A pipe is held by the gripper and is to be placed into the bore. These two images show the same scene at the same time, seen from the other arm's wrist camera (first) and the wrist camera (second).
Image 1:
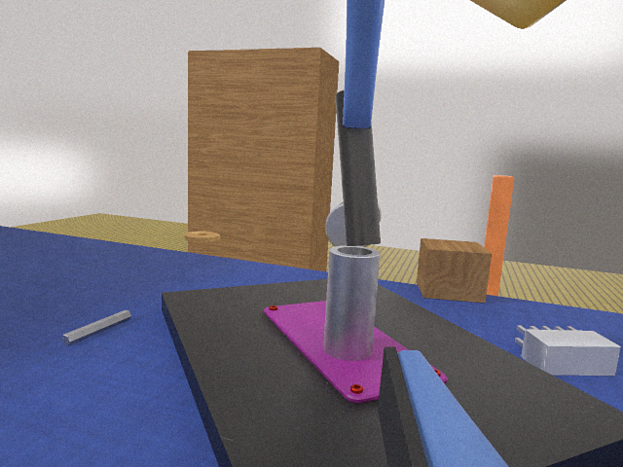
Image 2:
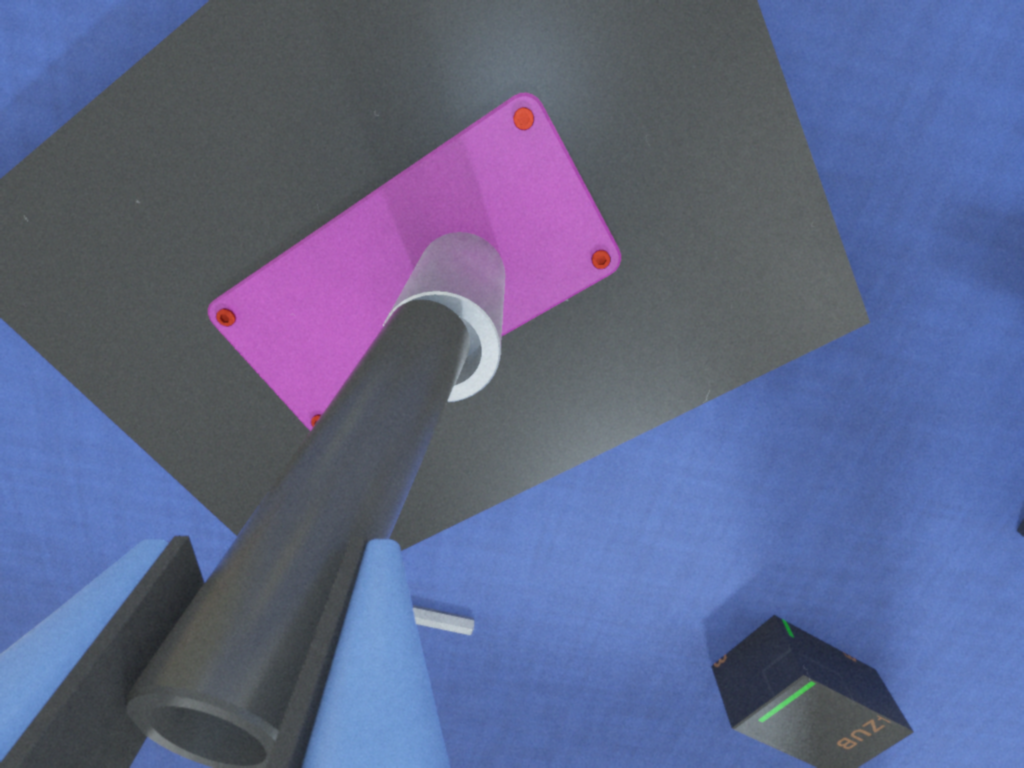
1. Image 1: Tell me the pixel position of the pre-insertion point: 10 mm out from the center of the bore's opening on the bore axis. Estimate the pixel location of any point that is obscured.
[356, 230]
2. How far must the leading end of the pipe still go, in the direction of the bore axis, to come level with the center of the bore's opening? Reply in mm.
3 mm
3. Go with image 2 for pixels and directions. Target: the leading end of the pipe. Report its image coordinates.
[428, 337]
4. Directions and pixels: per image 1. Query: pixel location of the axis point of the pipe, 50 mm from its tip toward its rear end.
[355, 140]
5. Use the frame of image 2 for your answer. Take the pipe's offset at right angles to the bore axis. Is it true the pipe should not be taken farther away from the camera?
No
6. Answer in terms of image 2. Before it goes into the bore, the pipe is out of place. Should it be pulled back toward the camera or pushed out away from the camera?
Pushed out
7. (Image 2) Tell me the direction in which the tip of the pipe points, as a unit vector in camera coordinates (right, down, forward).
[0.16, -0.58, 0.80]
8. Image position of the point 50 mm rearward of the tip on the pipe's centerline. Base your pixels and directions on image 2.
[313, 545]
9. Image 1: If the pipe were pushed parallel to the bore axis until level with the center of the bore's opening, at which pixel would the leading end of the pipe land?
[363, 250]
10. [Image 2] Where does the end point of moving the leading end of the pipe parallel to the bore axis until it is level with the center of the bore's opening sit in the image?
[430, 331]
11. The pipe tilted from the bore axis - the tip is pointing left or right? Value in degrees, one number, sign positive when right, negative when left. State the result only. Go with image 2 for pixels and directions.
6
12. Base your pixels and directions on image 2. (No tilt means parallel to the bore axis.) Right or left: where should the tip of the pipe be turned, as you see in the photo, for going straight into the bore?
left
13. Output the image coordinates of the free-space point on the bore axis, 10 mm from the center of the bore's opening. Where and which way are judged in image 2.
[433, 372]
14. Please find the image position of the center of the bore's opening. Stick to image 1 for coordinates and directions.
[354, 250]
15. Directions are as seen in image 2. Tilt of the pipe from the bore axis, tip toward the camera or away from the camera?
toward
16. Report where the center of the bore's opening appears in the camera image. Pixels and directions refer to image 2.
[440, 350]
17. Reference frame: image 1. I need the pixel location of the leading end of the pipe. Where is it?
[363, 244]
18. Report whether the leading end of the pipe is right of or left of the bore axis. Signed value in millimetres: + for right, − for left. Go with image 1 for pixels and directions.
4
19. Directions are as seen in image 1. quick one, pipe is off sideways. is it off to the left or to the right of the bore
to the right
